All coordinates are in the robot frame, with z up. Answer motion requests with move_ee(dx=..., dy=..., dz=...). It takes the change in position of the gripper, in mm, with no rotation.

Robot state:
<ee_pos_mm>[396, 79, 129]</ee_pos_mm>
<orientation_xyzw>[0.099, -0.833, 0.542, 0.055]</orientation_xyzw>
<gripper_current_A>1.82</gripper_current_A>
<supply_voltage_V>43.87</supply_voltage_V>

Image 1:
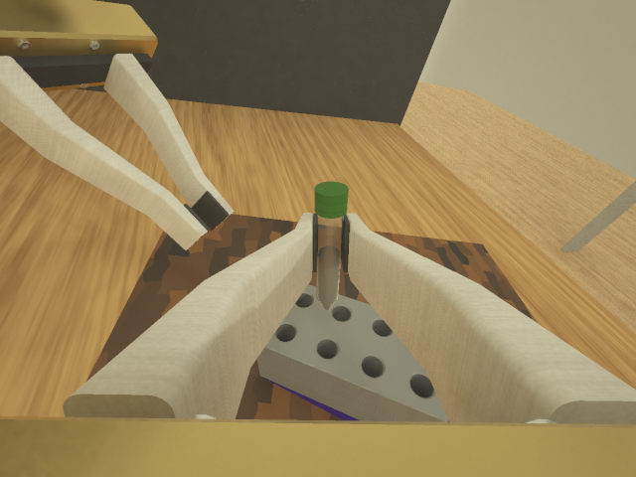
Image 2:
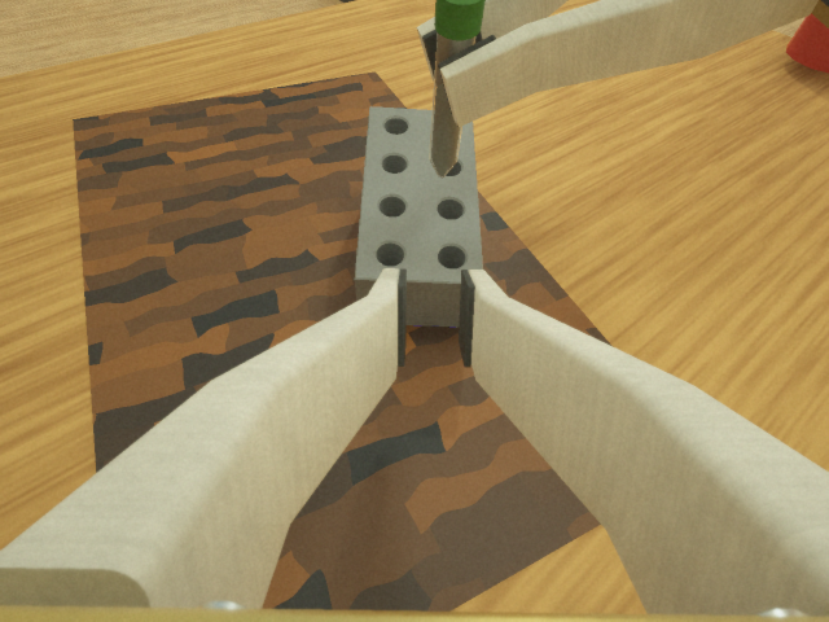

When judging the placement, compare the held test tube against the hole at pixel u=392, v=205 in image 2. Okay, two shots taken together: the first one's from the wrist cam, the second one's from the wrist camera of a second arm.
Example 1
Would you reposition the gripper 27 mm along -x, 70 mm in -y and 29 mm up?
move_ee(dx=-27, dy=-70, dz=29)
